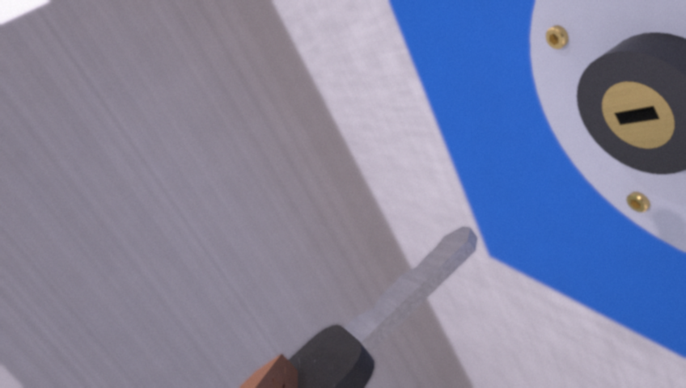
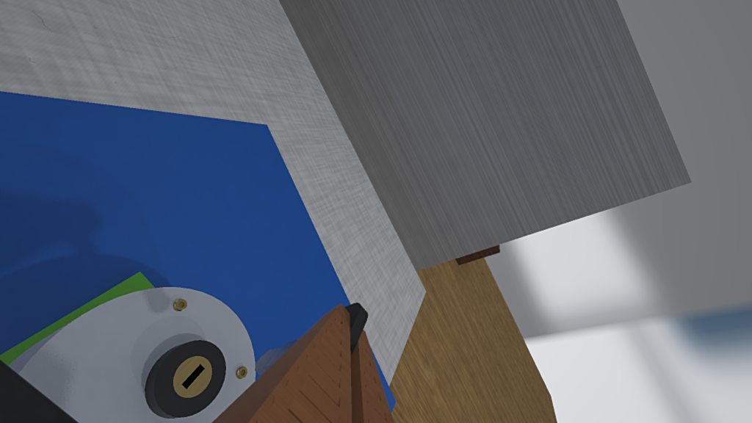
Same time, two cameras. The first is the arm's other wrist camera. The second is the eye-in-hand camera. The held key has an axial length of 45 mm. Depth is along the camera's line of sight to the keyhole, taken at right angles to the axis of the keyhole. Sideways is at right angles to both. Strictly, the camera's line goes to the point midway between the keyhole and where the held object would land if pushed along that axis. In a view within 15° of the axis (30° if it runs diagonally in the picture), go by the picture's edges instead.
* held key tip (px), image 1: (470, 231)
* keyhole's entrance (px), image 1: (636, 115)
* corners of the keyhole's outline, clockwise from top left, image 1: (614, 112), (653, 105), (660, 119), (620, 125)
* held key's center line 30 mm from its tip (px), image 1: (339, 356)
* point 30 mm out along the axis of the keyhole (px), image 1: (520, 200)
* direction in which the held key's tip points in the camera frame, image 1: [0.74, -0.63, 0.24]
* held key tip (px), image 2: (260, 362)
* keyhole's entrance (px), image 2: (193, 376)
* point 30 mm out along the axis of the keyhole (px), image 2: (238, 366)
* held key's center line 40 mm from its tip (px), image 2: (342, 334)
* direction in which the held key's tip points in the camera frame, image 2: [-0.74, 0.45, 0.49]
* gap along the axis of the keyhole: 41 mm
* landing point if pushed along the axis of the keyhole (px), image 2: (195, 377)
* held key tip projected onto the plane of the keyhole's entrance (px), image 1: (633, 112)
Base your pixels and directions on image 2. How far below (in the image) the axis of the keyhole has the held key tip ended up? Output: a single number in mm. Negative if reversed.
0
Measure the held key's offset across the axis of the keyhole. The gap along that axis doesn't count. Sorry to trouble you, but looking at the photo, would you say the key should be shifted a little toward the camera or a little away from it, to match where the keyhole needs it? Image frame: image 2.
toward
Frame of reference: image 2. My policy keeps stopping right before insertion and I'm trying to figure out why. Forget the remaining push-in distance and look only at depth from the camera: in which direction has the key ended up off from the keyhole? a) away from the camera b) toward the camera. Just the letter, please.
a
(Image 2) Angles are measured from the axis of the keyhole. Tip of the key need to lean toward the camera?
Yes
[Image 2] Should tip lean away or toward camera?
toward
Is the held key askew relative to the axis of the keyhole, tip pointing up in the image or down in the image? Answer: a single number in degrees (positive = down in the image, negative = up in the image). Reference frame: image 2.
3
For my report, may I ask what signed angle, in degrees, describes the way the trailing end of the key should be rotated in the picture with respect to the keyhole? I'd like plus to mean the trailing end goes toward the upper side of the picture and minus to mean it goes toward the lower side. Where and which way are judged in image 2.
-3°
